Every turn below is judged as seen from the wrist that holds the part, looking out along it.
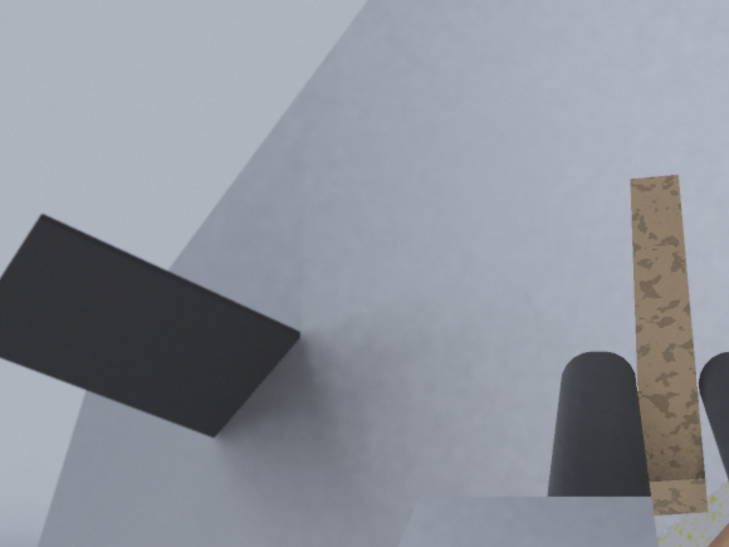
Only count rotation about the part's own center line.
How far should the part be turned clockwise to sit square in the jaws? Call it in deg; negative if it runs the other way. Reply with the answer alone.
7

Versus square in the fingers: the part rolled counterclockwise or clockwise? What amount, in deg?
counterclockwise, 7°
